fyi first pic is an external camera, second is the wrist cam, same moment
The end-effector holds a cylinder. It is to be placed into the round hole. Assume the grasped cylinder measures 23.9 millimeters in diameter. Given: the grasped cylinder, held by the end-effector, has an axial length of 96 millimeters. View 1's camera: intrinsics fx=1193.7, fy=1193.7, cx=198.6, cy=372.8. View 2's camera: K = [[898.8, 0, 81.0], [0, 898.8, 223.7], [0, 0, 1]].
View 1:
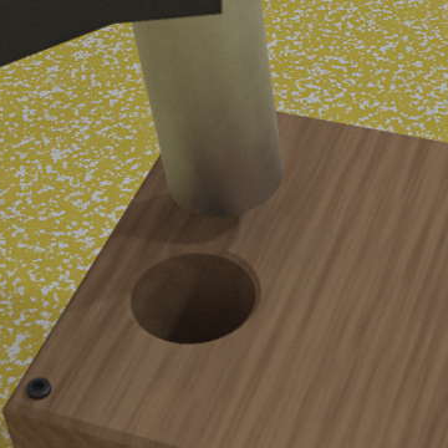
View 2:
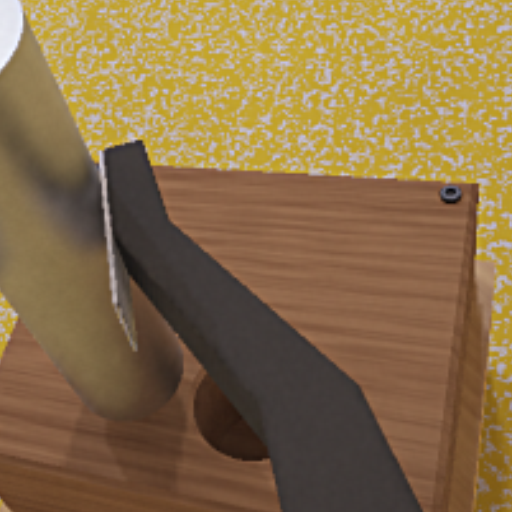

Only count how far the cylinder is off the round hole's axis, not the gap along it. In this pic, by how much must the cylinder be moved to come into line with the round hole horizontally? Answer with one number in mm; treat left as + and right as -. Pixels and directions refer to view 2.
-21 mm
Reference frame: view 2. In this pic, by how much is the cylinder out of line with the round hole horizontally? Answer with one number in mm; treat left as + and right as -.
+21 mm
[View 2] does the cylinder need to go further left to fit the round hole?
no
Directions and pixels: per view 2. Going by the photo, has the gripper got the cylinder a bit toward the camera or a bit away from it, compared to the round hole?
A bit away from the camera, 13 mm.
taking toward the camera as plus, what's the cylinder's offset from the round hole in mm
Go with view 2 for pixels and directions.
-13 mm
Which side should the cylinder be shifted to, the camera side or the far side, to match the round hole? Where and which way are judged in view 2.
The camera side, 13 mm.
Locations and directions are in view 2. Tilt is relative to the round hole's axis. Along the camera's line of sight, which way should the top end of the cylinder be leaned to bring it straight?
Away from the camera
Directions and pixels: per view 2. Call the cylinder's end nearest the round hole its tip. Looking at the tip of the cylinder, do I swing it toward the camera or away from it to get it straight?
Toward
